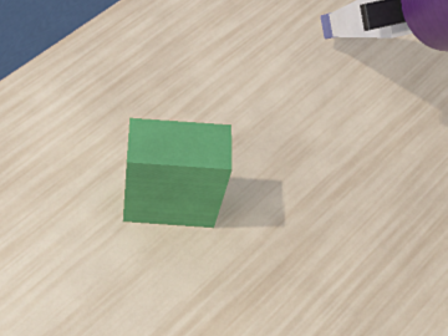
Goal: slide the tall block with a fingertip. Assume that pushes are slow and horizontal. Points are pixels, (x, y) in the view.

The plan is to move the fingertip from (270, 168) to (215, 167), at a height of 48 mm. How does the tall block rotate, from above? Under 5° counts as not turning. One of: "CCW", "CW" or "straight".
straight
